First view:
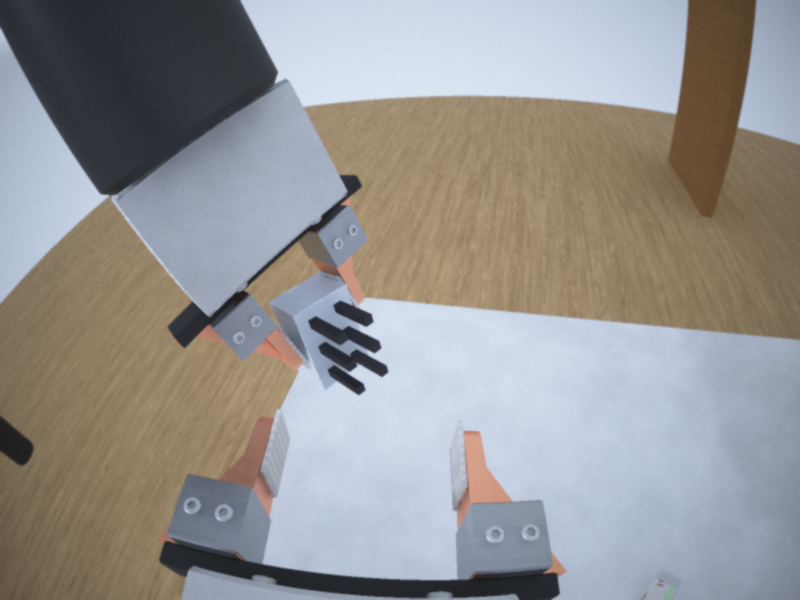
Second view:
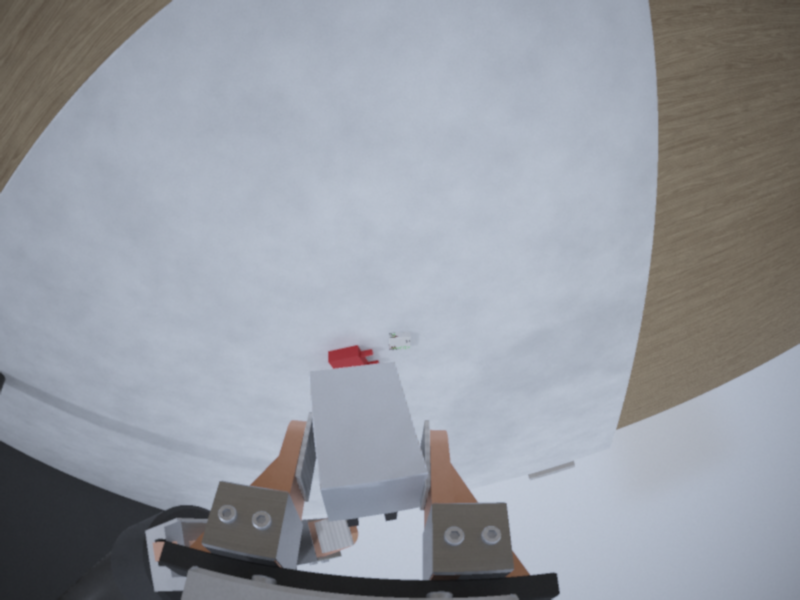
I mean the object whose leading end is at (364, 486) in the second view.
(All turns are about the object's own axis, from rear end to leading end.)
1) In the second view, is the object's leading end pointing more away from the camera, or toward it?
Away
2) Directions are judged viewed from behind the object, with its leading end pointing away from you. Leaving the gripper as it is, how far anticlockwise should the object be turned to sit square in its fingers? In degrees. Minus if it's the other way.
-14
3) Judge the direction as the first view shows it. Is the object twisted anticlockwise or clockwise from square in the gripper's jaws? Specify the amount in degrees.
Clockwise, 14°
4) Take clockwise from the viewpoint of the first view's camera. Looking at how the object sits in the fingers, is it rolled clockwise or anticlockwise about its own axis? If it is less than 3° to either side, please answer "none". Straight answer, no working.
Clockwise
